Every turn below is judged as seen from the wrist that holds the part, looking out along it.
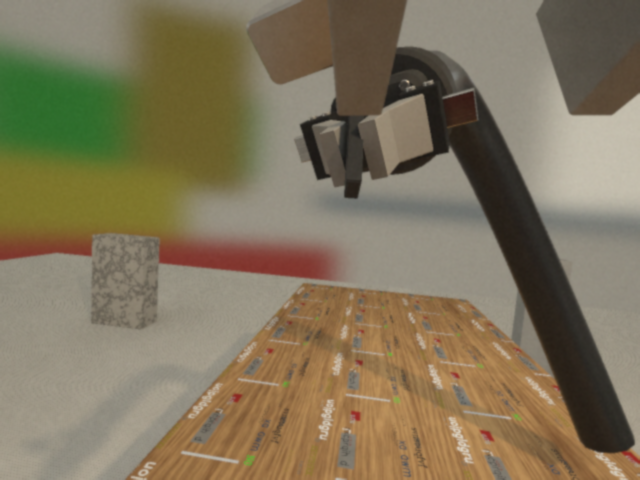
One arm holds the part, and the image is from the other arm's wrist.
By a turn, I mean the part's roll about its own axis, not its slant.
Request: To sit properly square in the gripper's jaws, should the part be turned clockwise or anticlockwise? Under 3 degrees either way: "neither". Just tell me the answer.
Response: Clockwise

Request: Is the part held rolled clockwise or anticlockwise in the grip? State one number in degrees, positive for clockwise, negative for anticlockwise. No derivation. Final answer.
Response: -27.1
